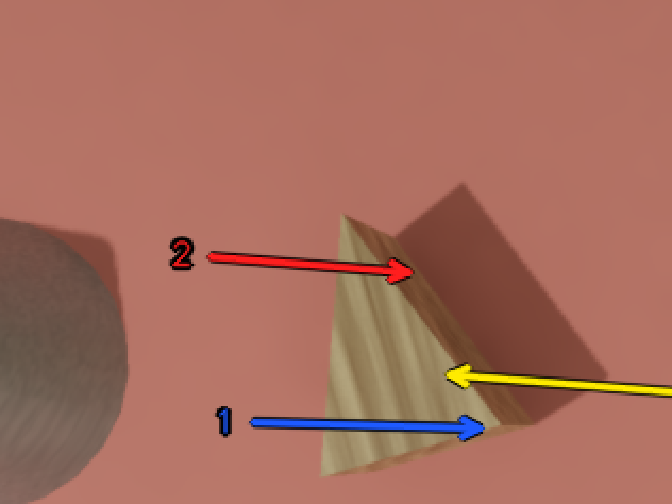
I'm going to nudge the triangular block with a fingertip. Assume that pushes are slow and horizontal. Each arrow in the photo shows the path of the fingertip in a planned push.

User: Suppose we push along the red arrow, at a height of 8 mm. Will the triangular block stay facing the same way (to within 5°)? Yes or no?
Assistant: No

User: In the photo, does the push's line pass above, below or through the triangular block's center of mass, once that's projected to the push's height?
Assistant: Above it

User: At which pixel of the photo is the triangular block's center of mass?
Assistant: [412, 375]

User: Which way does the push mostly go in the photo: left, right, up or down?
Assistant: right

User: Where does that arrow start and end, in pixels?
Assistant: From [211, 257] to [407, 272]
